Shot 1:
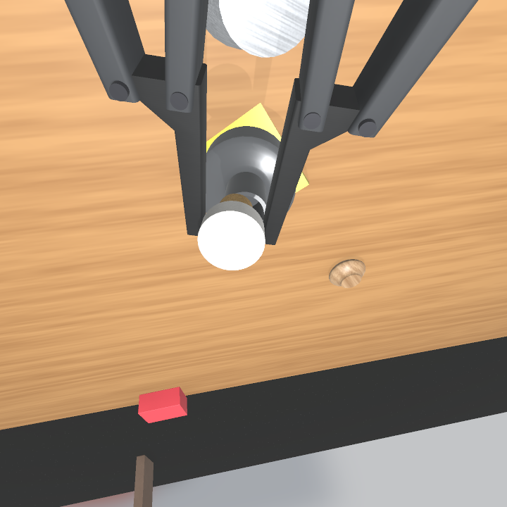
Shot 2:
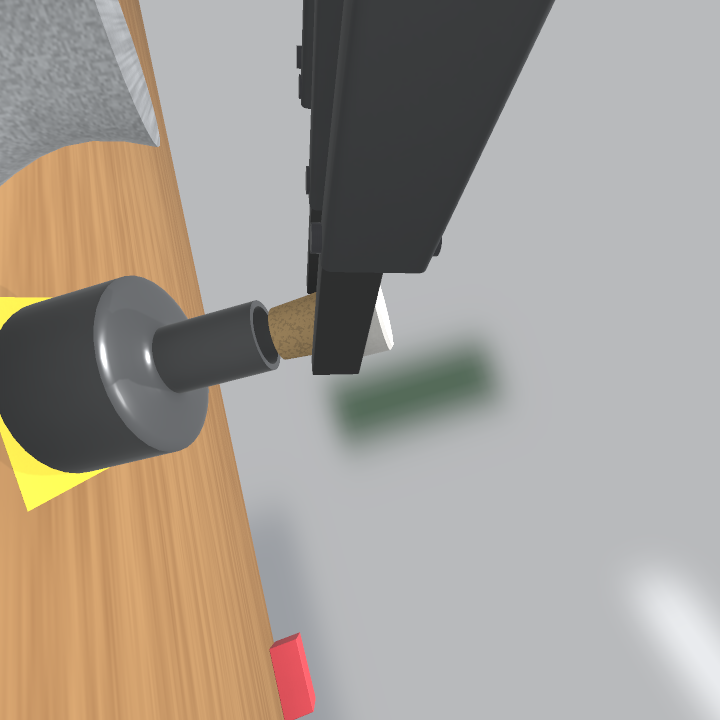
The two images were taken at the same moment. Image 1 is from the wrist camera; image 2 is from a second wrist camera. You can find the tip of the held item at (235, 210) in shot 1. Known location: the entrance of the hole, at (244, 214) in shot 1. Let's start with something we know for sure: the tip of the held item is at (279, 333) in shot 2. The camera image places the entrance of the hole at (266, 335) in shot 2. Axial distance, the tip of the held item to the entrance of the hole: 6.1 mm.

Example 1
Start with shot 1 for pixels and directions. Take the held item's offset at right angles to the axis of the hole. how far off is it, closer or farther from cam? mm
closer, 4.2 mm

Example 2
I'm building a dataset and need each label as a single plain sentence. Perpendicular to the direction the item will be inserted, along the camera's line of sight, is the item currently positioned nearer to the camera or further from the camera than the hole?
It is positioned nearer to the camera.
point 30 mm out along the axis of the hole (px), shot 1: (242, 244)
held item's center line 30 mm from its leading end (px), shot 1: (231, 241)
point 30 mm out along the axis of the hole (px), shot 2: (358, 310)
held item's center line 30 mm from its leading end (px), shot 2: (377, 307)
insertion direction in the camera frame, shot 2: [-0.96, 0.24, 0.15]
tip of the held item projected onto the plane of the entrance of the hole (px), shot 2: (260, 338)
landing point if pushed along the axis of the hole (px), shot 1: (236, 205)
